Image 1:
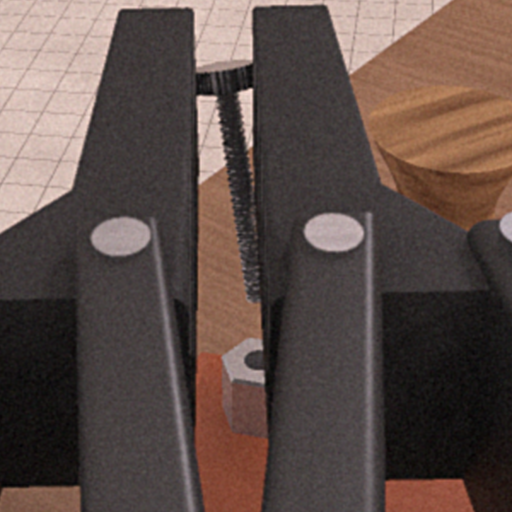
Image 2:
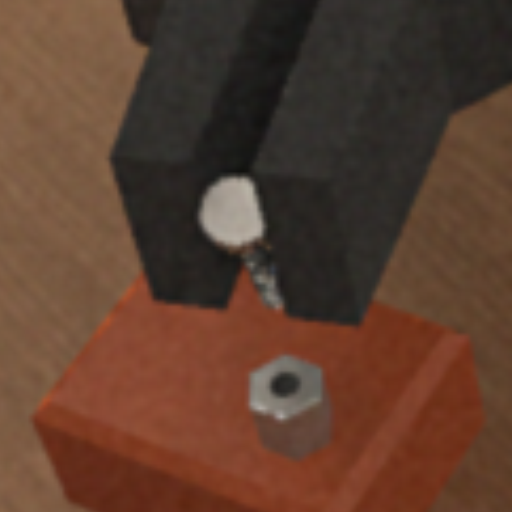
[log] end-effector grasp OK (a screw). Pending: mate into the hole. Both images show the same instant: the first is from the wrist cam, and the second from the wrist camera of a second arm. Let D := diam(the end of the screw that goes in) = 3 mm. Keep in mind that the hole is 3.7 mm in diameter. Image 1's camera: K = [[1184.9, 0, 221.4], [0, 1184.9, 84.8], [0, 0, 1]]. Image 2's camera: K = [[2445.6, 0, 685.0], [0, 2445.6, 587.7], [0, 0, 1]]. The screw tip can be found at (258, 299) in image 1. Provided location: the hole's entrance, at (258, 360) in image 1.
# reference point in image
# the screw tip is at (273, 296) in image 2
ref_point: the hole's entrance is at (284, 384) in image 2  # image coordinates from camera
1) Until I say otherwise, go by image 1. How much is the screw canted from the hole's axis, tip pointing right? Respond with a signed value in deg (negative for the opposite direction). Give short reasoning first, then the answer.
Tip at (258, 299)
20 mm back along its center line: (232, 130)
If it were straight, that would be at (257, 152)
The difference has a component of 25.6 px left
At about 9.15 px/mm, that's 25.6 / 9.15 = 2.8 mm
Its top leans asin(2.8 / 20) = 8° that way, so its tip points right
=> 8

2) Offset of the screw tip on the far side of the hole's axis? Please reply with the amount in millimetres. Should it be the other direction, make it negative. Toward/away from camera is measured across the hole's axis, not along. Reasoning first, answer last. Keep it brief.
Image 1: tip at (258, 299), hole at (258, 360)
Image 2: tip at (273, 296), hole at (284, 384)
Let g be the gap along the axis, d the offset away from image 1's camera, and s the offset to the right in image 1
s ≈ 0.0 mm
In image 1 it looks 6.8 mm out along the axis: 0.74 g + 0.67 d = 6.8
In image 2 it looks 9.7 mm out along the axis: 0.63 g - 0.67 d + 0.39 s = 9.7
Solving: g = 12.0 mm, d = -3.2 mm
=> -3.2

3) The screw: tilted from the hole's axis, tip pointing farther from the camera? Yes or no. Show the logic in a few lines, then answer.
If it were straight, the screw would be seen about 50° from end-on
It's seen about 71° from end-on
Its top leans 71 - 50 = 21° farther from the camera, so its tip points closer to the camera
=> No
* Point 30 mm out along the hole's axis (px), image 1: (257, 152)
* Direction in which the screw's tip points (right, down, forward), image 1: [0.15, 0.98, 0.16]
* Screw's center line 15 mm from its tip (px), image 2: (253, 252)
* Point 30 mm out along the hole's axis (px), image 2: (233, 210)
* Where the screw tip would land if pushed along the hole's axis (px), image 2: (292, 363)
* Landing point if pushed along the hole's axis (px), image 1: (259, 378)
